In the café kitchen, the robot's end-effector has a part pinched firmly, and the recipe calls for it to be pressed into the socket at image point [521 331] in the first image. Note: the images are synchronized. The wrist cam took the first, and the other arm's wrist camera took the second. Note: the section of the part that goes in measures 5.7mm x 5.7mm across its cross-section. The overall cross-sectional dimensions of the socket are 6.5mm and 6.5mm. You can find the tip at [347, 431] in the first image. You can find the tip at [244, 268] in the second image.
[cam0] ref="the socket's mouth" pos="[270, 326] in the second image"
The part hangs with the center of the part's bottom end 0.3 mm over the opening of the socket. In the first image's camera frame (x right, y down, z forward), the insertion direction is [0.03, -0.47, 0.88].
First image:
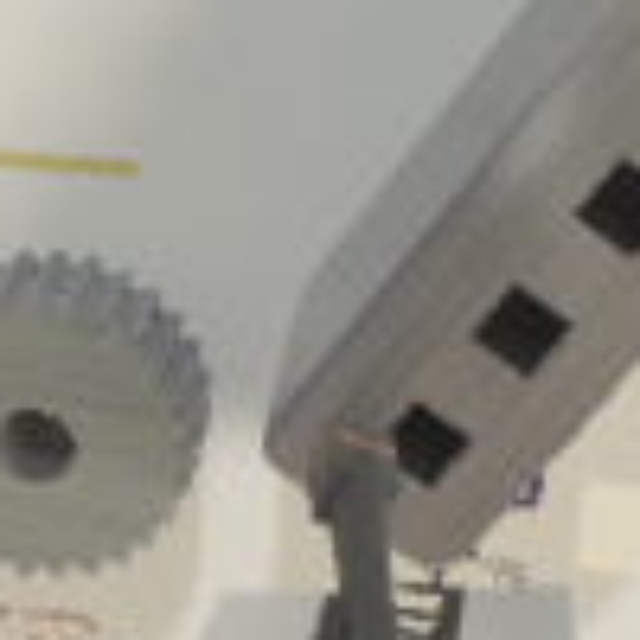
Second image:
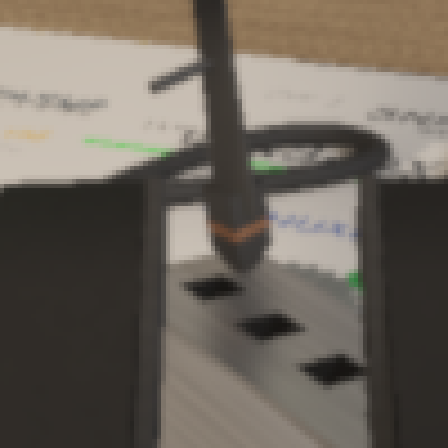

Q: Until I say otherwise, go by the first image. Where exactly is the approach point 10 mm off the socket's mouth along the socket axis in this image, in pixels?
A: [522, 382]
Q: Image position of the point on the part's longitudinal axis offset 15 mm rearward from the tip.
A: [358, 523]
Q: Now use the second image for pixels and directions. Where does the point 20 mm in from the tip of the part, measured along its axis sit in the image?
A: [225, 128]
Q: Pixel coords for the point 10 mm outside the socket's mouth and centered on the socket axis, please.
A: [268, 248]
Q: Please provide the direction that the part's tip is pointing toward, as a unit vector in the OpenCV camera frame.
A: [0.12, 0.92, 0.38]
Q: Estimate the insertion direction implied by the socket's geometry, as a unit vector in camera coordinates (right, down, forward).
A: [0.02, 0.96, 0.28]
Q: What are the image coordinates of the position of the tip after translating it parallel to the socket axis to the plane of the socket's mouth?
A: [244, 270]
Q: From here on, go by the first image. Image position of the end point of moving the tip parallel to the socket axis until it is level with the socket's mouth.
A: [347, 429]
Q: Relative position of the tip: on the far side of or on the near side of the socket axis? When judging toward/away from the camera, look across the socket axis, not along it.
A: Far side
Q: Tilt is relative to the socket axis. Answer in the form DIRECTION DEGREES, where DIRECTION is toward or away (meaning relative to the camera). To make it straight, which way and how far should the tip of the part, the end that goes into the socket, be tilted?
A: away 2
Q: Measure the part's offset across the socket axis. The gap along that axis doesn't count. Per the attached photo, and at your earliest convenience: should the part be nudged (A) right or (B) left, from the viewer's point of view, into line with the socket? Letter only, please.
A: A
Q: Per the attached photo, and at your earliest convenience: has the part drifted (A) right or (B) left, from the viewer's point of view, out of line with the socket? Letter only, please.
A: B
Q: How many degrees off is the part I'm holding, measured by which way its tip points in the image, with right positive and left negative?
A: -8°
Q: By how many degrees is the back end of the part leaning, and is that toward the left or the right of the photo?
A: 8°, toward the right.
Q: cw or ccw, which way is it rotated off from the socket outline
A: ccw
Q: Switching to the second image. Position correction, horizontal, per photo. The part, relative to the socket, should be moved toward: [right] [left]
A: Right
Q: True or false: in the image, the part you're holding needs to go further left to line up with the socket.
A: False
